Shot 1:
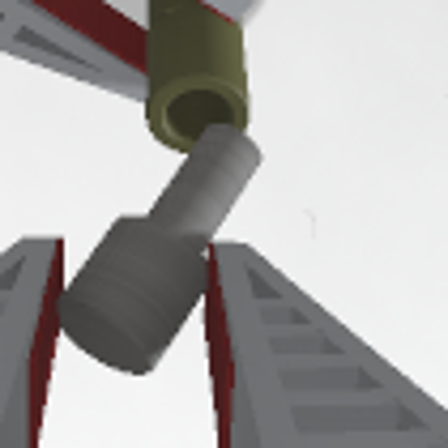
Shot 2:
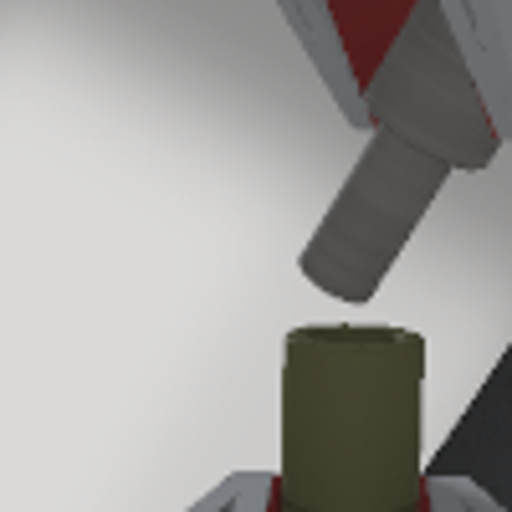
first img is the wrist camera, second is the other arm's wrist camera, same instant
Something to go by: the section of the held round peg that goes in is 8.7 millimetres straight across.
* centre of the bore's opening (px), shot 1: (198, 117)
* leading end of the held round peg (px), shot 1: (233, 146)
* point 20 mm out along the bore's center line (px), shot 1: (201, 219)
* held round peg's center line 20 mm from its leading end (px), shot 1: (158, 258)
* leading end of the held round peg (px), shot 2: (334, 278)
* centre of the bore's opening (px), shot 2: (354, 335)
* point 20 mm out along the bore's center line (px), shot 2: (359, 139)
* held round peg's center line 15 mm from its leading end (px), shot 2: (406, 161)
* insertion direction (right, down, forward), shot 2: [-0.03, 1.00, -0.04]
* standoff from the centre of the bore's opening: 0.005 m
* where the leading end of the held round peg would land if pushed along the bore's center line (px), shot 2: (333, 327)
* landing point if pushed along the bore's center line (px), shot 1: (231, 121)

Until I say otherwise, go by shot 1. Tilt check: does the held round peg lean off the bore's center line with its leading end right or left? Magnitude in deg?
31 deg right

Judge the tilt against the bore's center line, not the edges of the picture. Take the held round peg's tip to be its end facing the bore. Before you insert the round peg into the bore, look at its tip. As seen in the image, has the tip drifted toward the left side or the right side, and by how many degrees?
The right side, 31 degrees

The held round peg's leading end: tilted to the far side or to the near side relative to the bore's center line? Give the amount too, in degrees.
11 deg to the near side

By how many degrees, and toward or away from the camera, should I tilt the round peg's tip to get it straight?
11 degrees, away from the camera.

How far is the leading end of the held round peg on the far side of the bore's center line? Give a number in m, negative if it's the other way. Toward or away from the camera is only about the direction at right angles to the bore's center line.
0.001
